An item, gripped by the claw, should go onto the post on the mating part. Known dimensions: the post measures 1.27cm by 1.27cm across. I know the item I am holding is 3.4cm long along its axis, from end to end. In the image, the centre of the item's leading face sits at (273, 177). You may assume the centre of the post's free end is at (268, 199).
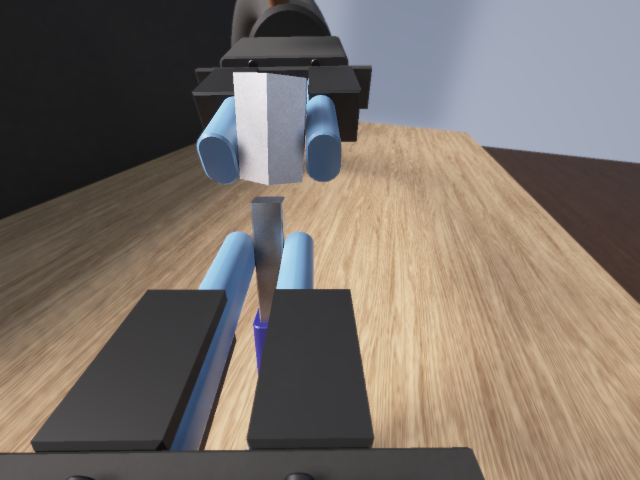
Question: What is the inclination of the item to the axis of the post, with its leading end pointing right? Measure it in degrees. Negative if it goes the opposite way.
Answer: -2

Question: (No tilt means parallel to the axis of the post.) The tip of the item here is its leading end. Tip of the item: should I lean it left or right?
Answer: Right.

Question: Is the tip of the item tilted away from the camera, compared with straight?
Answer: Yes

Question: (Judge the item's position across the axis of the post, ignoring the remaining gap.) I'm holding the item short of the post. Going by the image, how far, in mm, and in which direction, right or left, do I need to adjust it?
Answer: 2.7 mm, left

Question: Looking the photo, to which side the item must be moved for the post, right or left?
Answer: Left

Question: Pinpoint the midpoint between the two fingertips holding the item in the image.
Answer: (271, 160)

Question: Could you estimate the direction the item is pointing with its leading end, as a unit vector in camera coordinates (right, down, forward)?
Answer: [-0.07, 0.89, 0.44]

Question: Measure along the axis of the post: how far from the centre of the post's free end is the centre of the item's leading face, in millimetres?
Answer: 9.5 mm

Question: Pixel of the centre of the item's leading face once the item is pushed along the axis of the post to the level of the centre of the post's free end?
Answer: (274, 200)

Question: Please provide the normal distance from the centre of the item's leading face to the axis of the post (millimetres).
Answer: 3.4
